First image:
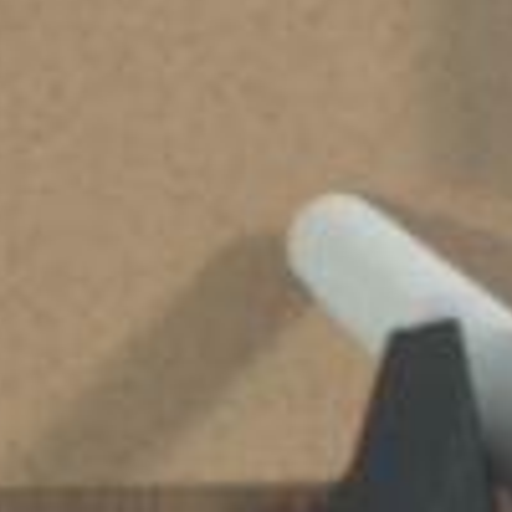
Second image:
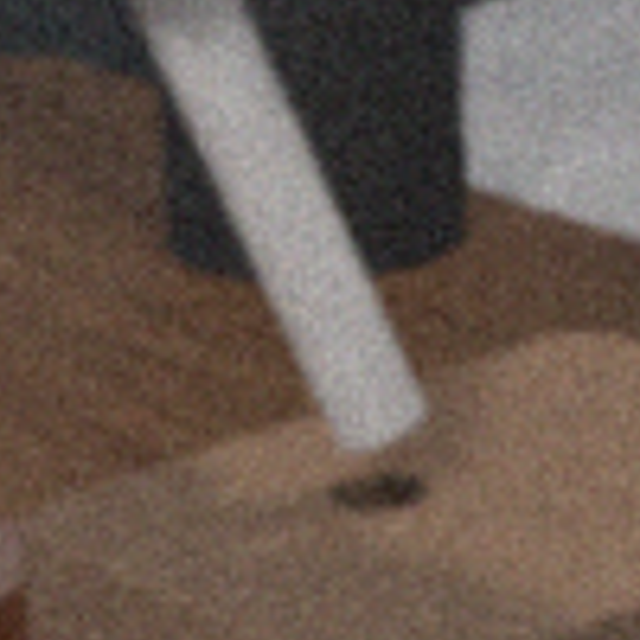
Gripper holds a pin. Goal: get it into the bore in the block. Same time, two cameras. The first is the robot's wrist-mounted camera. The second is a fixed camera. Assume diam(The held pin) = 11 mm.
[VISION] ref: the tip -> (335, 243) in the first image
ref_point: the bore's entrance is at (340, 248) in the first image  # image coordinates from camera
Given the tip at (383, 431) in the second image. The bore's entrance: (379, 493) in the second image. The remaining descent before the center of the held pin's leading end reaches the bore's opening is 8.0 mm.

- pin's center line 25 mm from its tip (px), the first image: (402, 303)
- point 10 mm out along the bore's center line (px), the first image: (335, 252)
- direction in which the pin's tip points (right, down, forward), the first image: [-0.30, -0.35, 0.89]
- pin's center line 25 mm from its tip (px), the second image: (299, 246)
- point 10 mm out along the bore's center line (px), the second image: (377, 413)
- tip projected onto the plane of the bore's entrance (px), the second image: (385, 494)
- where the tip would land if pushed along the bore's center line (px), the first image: (339, 240)
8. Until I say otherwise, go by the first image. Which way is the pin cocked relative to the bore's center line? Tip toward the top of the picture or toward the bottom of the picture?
up
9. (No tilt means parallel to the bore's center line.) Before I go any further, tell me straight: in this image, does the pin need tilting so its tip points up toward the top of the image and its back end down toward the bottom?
No
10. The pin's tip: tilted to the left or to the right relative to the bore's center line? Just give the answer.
left
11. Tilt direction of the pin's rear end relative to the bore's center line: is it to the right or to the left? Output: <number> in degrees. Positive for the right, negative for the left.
19
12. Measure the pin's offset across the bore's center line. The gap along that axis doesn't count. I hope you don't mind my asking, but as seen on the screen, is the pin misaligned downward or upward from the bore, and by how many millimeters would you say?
Upward, 1.0 mm
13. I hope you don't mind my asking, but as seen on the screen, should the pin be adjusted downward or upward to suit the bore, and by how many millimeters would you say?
Downward, 1.0 mm
